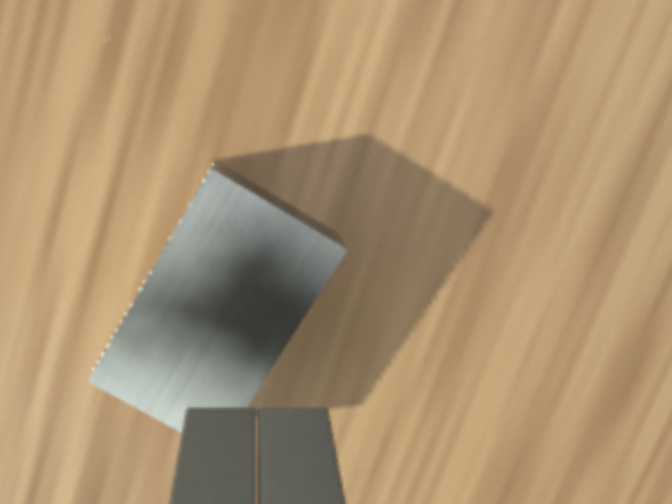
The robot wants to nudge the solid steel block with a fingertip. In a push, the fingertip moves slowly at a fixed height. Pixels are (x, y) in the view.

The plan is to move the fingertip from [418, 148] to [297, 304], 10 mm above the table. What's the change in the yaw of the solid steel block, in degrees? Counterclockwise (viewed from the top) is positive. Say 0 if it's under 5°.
-30
